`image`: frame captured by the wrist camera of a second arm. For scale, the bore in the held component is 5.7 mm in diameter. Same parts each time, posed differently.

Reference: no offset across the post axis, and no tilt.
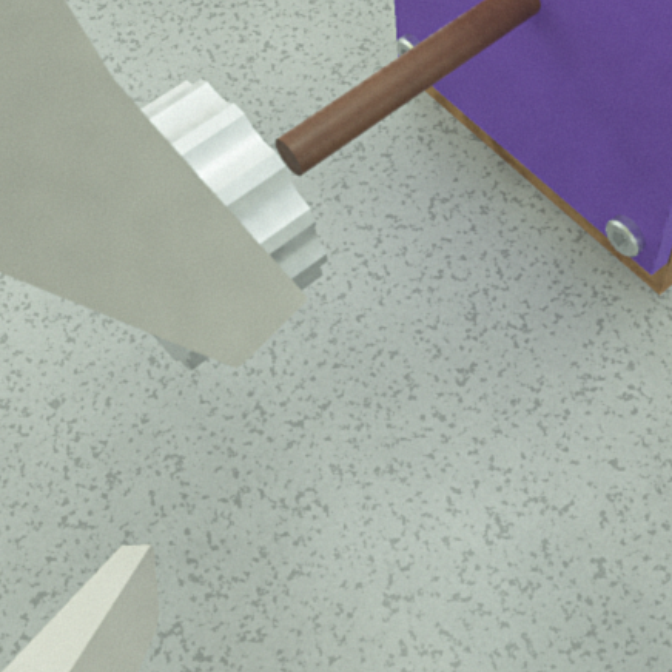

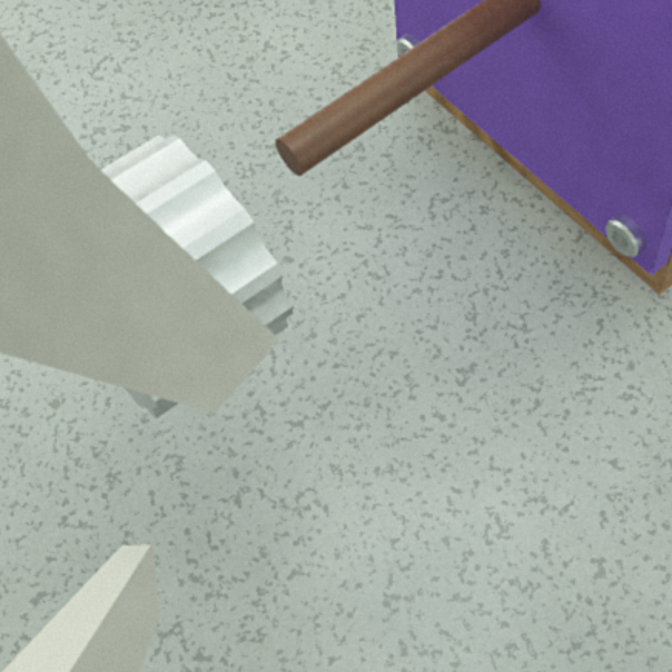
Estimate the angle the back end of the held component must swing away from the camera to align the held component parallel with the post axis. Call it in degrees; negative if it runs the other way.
+2.3

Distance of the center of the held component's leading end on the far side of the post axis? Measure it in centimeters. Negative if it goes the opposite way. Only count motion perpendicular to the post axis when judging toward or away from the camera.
+0.5

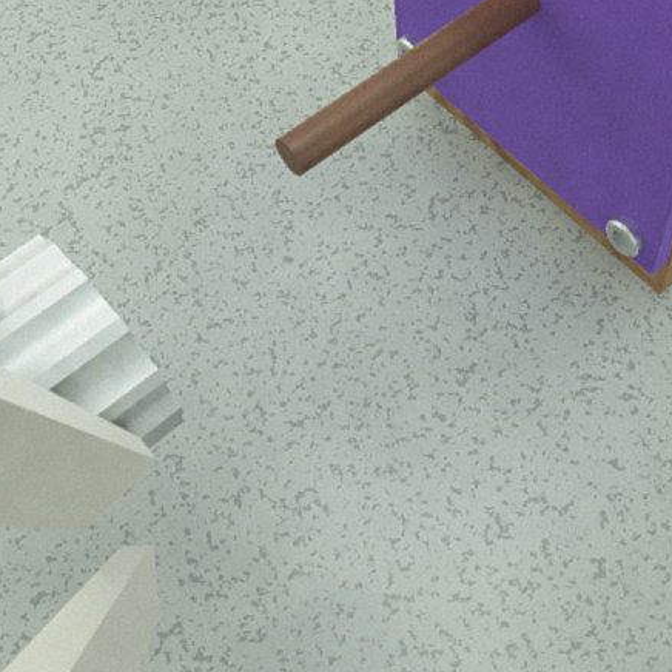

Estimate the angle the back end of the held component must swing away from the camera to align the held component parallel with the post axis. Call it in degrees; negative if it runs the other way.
+0.7

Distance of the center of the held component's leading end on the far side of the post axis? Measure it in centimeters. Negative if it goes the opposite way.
+0.7

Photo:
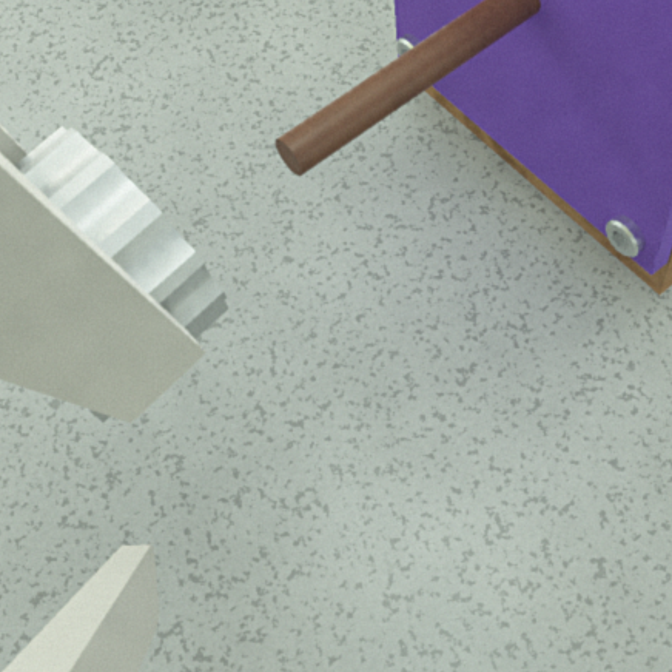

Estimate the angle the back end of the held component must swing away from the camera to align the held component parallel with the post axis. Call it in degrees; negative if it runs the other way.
-2.5

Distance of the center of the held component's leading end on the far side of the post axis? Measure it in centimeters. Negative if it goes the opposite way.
+0.1

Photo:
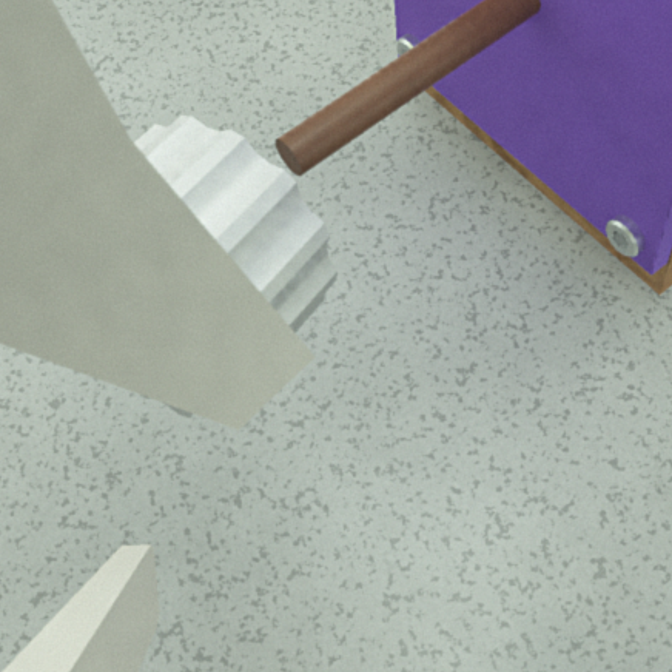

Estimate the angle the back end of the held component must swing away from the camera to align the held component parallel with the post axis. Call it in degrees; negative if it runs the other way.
+17.2

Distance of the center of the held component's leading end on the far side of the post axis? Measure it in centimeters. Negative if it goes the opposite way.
-0.3
